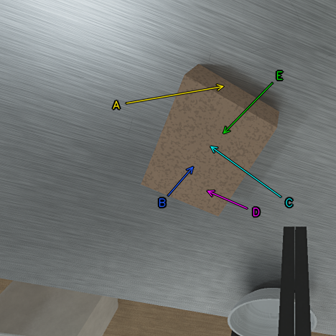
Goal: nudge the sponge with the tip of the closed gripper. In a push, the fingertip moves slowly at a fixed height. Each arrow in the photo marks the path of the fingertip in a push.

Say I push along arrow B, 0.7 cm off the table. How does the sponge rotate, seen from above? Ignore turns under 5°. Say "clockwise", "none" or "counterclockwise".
none
